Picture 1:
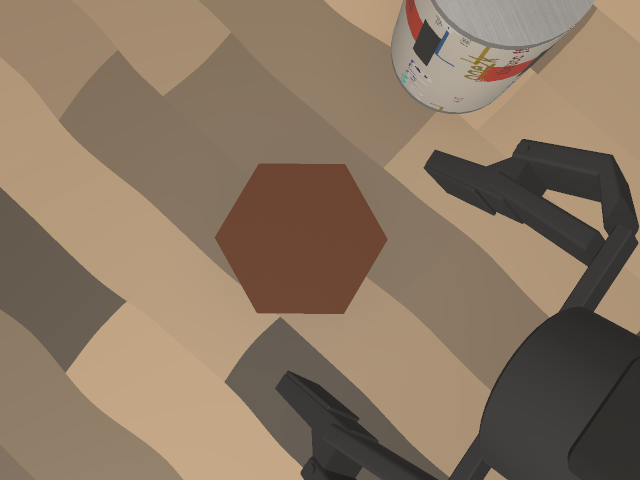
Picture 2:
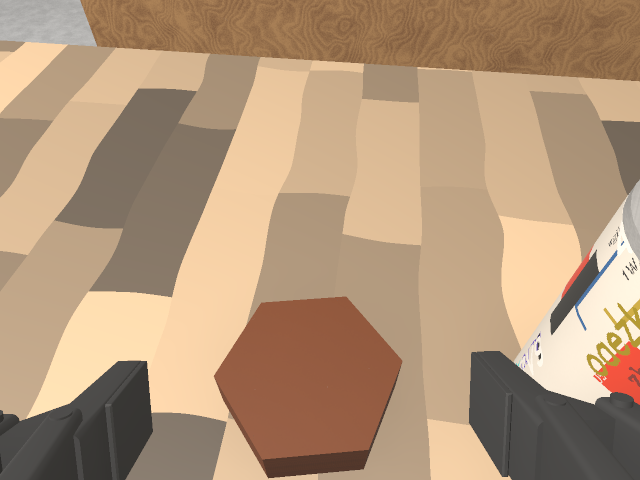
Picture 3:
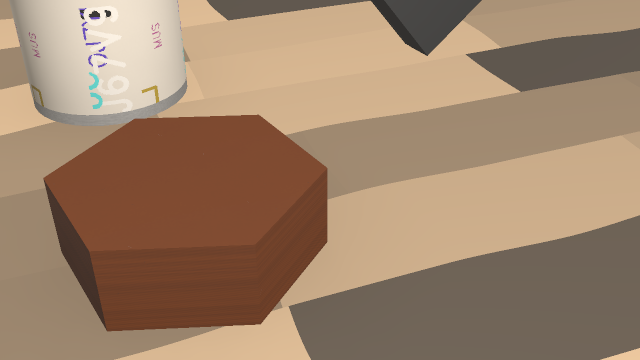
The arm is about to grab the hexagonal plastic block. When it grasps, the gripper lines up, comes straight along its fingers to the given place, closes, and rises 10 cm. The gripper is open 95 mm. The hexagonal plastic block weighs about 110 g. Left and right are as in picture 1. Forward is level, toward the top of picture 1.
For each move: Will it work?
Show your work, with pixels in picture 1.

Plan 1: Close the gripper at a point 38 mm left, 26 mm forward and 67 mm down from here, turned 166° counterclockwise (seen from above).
Open fingertips: [211, 287] and [355, 157]
Their height above the table: 17 mm
Way in: clear.
The fingers overlap it by 28 mm from their tips.
Width at the pads: 73 mm
Once gripped, the pads press on it about 5° from head-on.
Weight: about 110 g
Center of mass: [301, 239]
The pads can hold that.
Answer: Yes.
